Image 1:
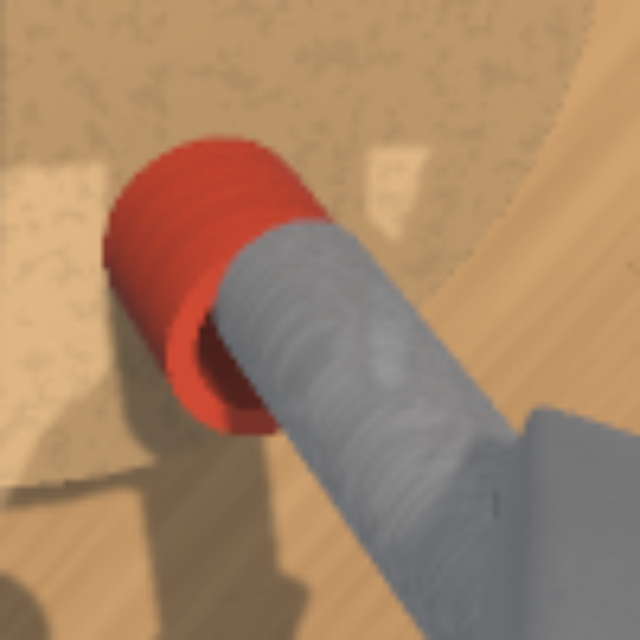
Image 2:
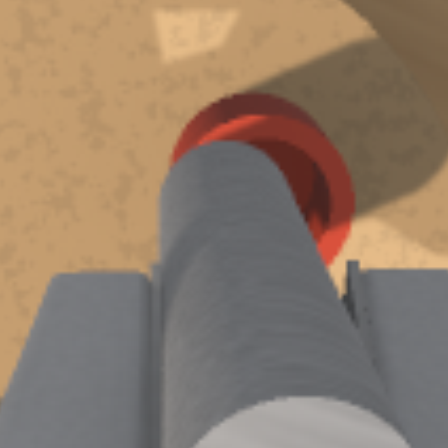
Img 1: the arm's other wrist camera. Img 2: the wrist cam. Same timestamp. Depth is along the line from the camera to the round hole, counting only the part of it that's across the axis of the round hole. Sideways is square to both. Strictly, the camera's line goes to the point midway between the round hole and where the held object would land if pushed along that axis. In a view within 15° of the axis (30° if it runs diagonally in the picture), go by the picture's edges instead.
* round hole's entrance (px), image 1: (277, 337)
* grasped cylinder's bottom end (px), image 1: (294, 295)
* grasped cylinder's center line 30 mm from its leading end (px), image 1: (467, 526)
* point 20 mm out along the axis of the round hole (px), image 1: (384, 486)
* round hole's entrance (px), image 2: (263, 206)
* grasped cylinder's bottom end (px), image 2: (224, 205)
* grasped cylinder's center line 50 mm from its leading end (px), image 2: (263, 371)
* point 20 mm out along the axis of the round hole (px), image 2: (281, 256)
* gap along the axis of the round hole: 0.1 mm
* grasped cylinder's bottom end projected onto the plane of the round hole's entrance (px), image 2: (224, 205)
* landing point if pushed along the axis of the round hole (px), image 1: (293, 294)

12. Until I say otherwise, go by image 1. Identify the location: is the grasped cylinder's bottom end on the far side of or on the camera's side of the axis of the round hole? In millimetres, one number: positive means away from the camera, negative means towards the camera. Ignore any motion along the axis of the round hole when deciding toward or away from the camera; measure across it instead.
-2.4

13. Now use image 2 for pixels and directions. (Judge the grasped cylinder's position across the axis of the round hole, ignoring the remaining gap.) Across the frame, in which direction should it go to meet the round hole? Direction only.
right

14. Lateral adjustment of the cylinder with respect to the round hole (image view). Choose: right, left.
Right
